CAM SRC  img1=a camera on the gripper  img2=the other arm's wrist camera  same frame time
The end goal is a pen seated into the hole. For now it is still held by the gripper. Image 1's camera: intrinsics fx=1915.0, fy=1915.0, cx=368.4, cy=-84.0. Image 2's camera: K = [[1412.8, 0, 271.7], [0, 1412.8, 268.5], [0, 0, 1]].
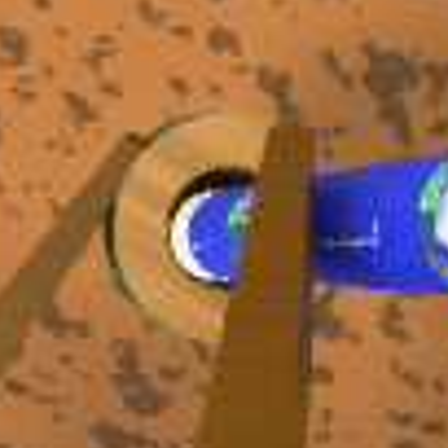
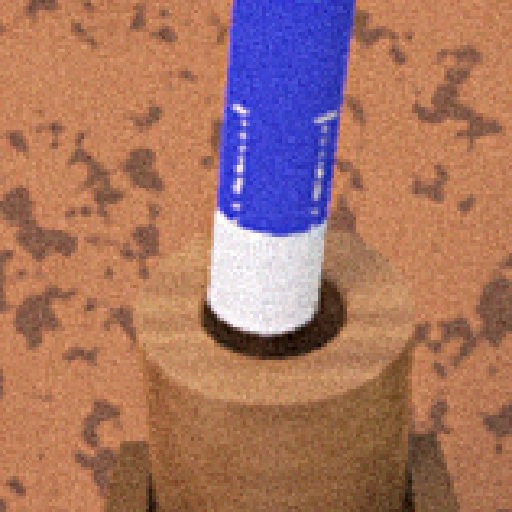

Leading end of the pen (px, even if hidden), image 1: (212, 235)
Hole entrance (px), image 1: (229, 227)
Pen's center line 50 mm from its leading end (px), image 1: (351, 228)
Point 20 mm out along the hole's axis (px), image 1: (240, 230)
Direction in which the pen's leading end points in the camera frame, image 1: [-0.27, 0.17, 0.95]
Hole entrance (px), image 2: (274, 307)
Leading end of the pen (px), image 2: (261, 311)
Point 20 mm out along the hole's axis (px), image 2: (267, 83)
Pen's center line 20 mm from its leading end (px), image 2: (287, 70)
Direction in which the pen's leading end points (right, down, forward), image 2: [-0.09, 0.84, 0.54]
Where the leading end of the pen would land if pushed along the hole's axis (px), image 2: (261, 320)
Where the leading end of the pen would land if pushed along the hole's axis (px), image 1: (211, 235)
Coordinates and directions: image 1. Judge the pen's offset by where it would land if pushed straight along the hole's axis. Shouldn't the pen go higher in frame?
Yes
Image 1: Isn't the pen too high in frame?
No
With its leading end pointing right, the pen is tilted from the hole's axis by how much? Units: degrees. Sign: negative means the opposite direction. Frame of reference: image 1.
-9
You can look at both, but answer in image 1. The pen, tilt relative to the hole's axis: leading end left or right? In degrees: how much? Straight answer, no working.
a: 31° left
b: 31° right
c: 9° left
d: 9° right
c
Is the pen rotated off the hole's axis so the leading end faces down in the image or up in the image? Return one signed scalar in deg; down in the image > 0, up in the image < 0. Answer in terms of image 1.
1
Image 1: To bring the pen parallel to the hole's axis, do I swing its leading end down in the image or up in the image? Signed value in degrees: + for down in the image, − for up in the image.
-1
